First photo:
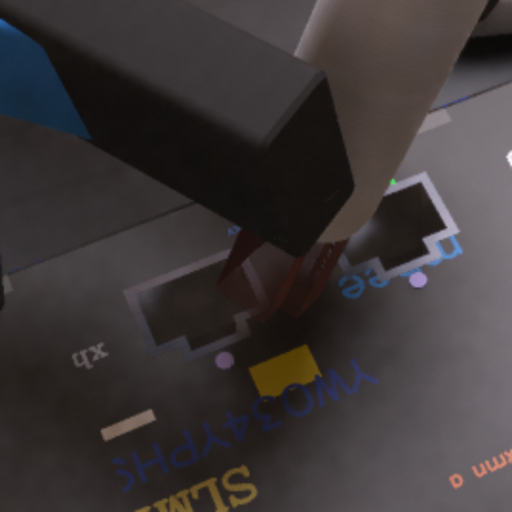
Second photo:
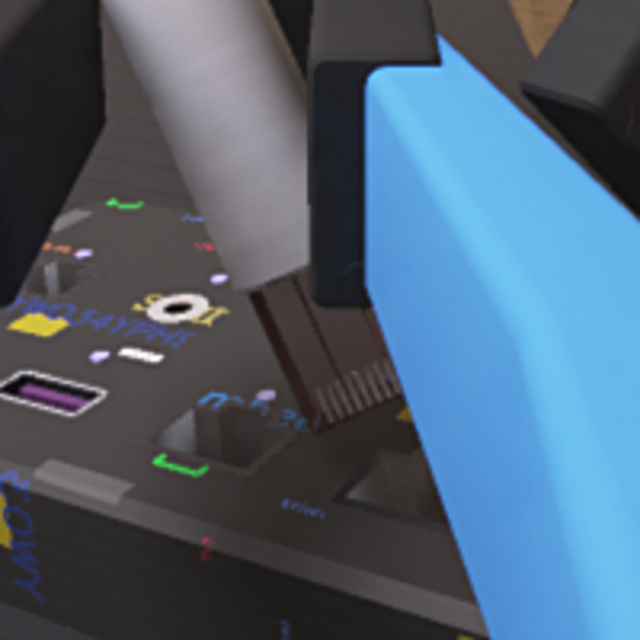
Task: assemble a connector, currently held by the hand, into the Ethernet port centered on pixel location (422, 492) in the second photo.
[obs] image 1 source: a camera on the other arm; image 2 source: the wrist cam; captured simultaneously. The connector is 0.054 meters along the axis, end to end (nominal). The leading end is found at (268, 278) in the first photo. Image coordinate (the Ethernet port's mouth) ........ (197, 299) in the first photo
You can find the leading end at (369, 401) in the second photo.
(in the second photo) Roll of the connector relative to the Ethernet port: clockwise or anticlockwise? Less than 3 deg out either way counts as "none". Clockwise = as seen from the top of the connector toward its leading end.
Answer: Anticlockwise
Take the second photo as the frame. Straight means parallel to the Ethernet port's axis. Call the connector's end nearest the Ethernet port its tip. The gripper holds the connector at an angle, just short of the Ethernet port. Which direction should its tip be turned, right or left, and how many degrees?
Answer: Left, 20 degrees
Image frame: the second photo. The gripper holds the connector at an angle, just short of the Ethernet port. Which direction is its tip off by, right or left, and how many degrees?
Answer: Right, 20 degrees
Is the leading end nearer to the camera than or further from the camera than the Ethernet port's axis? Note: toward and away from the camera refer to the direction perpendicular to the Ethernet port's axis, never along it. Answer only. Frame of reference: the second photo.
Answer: Further
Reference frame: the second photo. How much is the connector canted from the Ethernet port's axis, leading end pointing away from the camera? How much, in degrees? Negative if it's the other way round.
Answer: -13
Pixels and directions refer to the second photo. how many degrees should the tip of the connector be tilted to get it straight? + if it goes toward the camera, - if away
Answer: -13°
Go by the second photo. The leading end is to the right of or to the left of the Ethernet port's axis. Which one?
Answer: Left
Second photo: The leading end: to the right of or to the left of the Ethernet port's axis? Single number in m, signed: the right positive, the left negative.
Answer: -0.0043
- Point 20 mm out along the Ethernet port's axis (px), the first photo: (170, 205)
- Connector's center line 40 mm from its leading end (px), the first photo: (394, 17)
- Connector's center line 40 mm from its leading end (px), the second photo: (197, 27)
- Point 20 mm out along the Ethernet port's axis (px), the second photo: (407, 291)
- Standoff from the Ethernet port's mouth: 0.0055 m
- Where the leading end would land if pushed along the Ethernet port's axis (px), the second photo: (374, 452)
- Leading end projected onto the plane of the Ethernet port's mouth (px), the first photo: (272, 302)
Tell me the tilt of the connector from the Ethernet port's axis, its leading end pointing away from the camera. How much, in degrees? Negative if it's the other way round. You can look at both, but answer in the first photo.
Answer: -4
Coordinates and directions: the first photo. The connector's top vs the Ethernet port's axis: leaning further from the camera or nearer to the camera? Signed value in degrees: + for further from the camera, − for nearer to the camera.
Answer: +4
